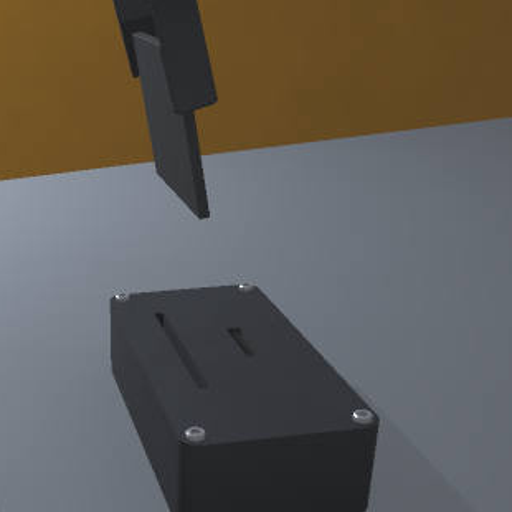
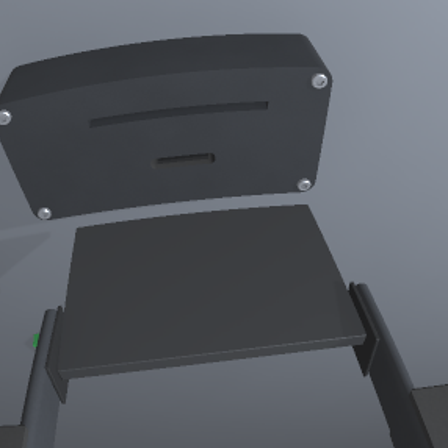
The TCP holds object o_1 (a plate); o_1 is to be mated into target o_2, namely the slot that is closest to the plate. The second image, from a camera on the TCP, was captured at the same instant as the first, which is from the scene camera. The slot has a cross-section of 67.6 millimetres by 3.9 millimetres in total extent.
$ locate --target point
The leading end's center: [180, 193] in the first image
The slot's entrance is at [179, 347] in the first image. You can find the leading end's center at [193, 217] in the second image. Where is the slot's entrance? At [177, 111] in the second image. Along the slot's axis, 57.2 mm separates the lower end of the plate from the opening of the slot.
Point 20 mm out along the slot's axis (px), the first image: [180, 296]
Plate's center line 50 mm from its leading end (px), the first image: [155, 41]
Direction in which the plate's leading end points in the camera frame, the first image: [0.20, 0.87, 0.44]
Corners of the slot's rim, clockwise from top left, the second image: [87, 120], [268, 101], [267, 109], [89, 128]
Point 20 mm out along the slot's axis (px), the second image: [180, 142]
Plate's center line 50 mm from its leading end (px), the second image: [214, 356]
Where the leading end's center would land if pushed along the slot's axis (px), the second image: [182, 111]
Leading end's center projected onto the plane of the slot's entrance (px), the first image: [177, 345]
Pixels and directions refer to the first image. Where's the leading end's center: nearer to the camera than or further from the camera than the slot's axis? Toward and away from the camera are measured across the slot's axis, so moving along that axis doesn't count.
Further
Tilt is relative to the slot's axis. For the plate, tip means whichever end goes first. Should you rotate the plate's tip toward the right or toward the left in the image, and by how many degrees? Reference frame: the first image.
Toward the left, 10.3°
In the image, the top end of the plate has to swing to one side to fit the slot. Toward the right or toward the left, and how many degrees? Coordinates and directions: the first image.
Toward the right, 10.3°
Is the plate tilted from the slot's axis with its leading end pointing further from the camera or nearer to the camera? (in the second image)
Further
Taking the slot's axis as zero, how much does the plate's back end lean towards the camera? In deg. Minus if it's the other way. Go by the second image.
10.2
